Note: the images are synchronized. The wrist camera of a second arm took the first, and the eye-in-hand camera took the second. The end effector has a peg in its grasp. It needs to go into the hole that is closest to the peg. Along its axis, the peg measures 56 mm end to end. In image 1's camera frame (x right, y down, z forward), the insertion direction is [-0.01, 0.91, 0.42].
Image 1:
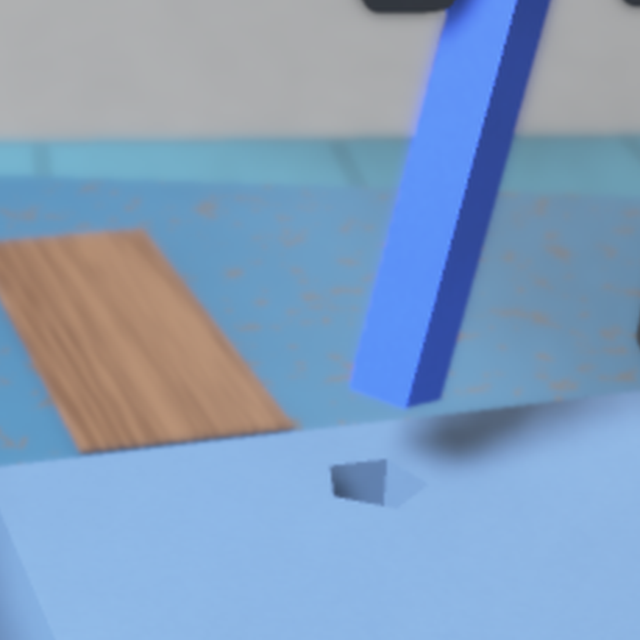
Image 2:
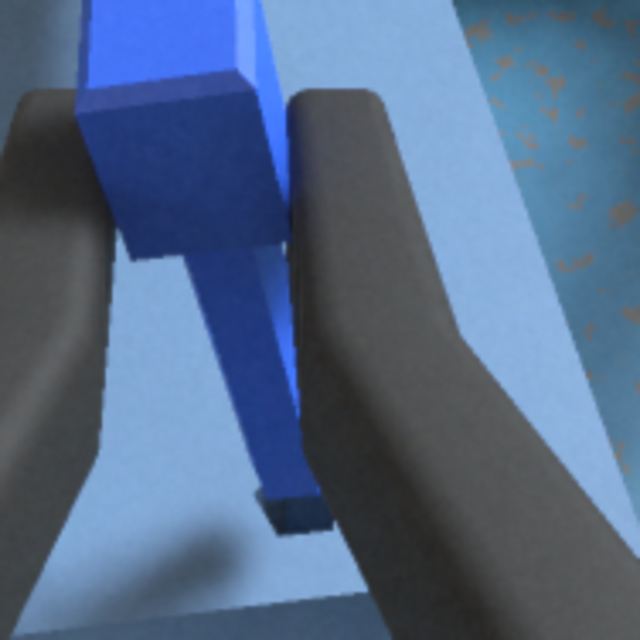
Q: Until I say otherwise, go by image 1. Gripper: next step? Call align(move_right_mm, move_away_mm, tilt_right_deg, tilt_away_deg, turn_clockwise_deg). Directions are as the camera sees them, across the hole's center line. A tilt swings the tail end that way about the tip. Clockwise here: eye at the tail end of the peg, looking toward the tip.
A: align(-0.7, -1.4, -10, -6, -8)
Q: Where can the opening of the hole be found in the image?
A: [375, 482]
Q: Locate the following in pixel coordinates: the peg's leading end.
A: [391, 388]
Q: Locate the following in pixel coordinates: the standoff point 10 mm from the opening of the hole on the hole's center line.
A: [384, 372]
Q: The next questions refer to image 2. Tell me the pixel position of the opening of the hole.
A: [298, 500]
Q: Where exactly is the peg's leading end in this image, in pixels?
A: [291, 464]
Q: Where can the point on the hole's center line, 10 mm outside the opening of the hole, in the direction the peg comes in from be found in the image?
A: [303, 442]
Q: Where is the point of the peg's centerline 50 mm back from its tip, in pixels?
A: [182, 91]
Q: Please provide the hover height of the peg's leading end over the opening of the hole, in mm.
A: 8.0 mm
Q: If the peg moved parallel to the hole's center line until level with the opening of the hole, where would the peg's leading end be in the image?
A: [287, 511]
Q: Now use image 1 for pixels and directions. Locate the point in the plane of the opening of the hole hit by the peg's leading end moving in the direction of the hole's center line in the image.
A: [384, 475]
